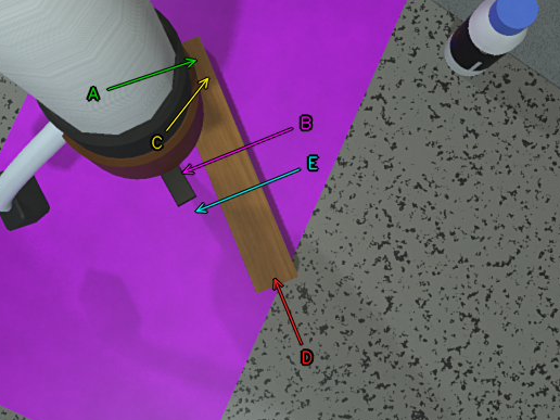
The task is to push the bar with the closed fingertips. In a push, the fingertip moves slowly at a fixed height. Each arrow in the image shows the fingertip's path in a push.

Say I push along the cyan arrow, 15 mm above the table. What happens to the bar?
It slides, and turns clockwise by about 30° (seen from above).

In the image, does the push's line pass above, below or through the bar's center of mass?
Below it

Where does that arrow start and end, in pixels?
From (299, 169) to (196, 211)
